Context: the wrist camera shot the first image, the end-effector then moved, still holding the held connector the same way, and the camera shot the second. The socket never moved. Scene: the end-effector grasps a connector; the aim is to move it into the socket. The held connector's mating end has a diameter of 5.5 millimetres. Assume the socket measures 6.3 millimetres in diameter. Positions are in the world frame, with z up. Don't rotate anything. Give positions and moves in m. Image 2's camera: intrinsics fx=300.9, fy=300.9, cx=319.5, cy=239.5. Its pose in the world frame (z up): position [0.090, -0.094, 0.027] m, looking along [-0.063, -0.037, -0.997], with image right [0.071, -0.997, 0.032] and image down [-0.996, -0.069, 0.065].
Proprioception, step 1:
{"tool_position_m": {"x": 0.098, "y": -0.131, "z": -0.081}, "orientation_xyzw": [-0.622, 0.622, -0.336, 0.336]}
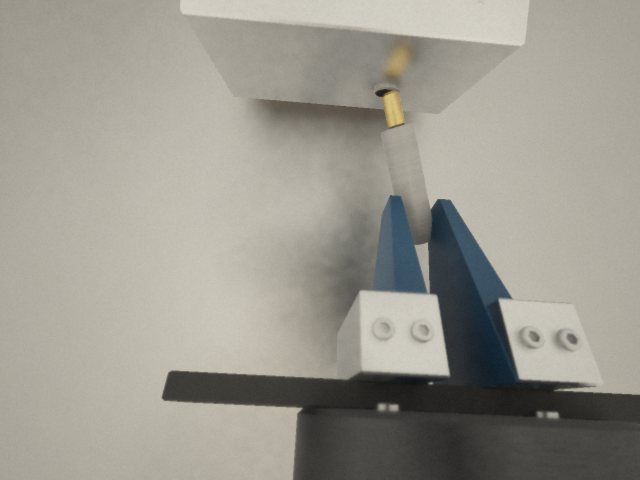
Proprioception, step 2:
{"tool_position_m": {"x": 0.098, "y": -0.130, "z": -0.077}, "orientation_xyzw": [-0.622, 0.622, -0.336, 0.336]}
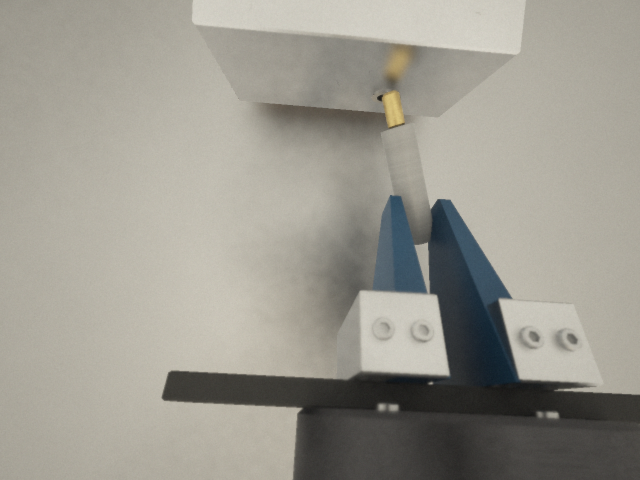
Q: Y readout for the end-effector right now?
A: -0.130
